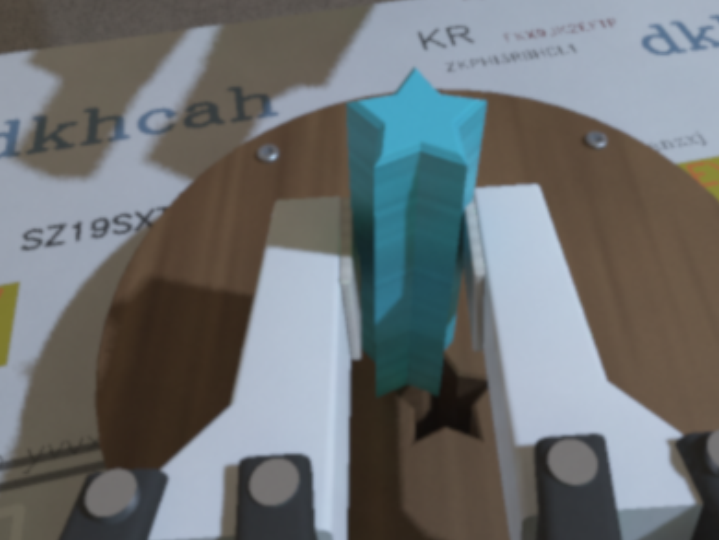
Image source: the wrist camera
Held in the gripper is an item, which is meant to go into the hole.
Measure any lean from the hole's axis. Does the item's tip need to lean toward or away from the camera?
It needs to lean toward the camera.
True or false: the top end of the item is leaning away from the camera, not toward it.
False
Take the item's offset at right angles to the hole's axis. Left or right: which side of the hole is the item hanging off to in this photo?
left
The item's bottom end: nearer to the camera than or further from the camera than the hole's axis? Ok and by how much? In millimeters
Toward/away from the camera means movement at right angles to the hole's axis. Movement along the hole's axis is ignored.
5.3 mm further
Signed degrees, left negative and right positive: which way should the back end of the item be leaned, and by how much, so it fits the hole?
-2°
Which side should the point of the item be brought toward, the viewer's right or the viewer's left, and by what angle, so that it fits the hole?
The viewer's right, 2°
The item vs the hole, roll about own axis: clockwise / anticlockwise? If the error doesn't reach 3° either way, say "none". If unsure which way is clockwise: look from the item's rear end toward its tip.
none
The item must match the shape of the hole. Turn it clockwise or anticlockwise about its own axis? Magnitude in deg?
0°
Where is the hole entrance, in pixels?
(442, 396)
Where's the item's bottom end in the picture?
(405, 359)
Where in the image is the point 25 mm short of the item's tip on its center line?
(409, 281)
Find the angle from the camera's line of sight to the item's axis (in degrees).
26
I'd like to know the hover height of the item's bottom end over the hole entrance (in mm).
3.0
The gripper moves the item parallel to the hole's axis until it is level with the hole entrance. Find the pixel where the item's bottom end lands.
(405, 368)
